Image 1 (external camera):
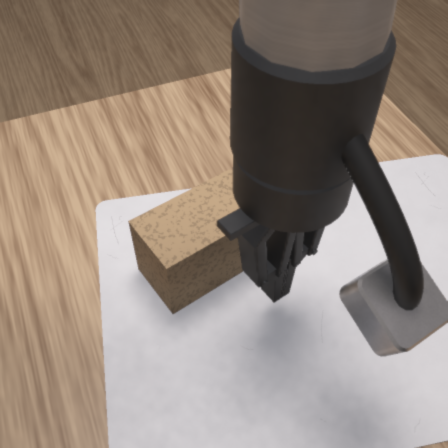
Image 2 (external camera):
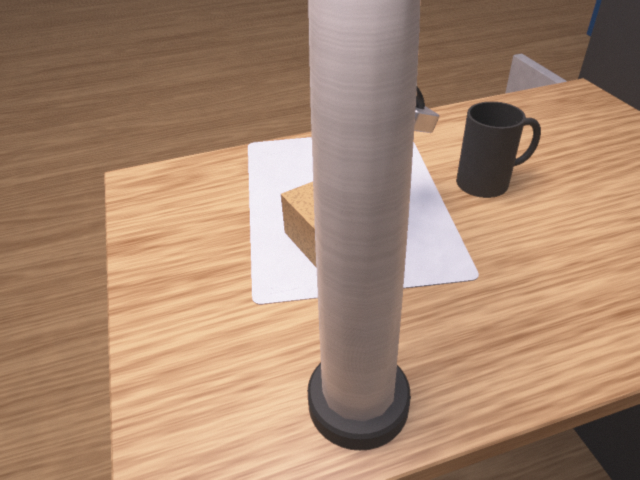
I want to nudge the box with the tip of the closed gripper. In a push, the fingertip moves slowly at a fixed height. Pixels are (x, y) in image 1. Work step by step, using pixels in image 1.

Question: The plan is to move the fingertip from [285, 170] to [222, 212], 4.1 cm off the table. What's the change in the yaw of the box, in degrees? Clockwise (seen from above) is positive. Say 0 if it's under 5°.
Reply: Center of mass: [202, 240]
Looking along the push, its line passes 0.4 cm right of the center of mass.
That leaves almost no lever to turn it.
Answer: 0
